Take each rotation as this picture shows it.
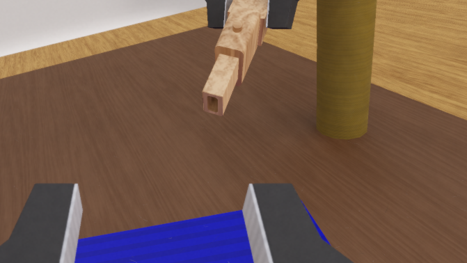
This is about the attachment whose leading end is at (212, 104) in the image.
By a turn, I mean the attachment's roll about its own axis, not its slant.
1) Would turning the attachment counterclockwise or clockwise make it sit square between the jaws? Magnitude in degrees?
Counterclockwise, 16.2°

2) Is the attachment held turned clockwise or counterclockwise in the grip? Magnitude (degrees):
Clockwise, 16.2°
